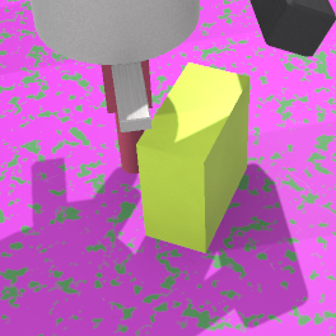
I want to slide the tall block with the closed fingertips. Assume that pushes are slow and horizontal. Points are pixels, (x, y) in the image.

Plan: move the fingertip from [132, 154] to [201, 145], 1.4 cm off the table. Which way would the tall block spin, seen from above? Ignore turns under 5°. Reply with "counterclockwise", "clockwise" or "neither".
clockwise

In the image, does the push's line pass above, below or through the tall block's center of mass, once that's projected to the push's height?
Above it

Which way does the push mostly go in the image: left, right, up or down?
right
